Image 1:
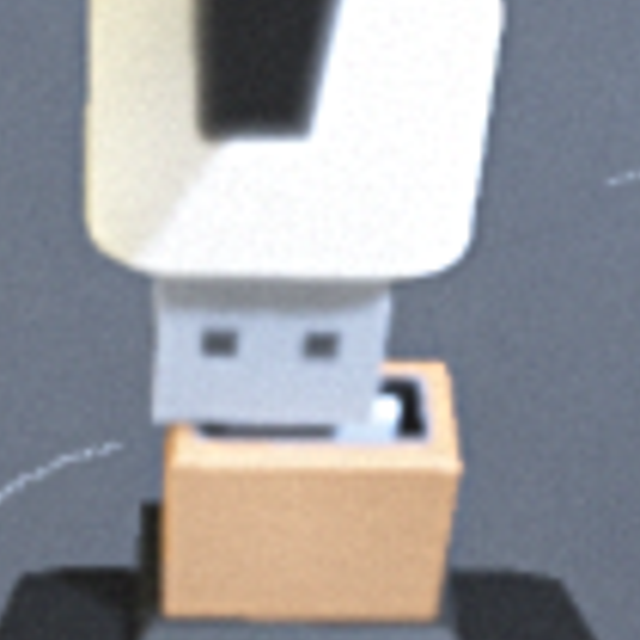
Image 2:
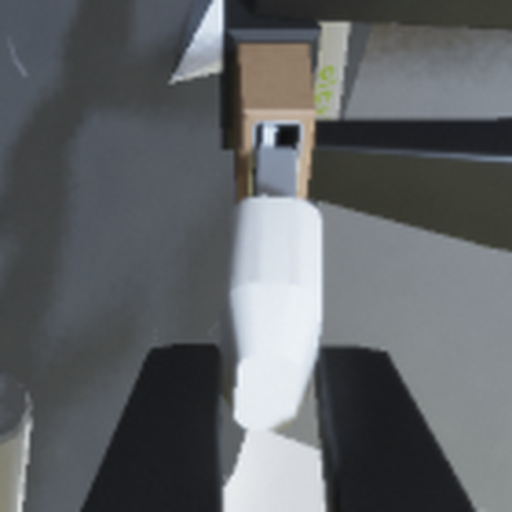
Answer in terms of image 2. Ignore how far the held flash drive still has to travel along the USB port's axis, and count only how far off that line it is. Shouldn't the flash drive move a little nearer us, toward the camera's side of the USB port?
Yes

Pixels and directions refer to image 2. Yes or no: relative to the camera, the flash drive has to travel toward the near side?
Yes

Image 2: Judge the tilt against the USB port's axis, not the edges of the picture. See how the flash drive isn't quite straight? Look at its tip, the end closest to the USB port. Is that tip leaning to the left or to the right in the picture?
Right

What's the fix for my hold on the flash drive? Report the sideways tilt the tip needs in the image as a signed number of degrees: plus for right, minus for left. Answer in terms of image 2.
-4°

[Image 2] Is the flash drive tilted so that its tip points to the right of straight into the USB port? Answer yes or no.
yes
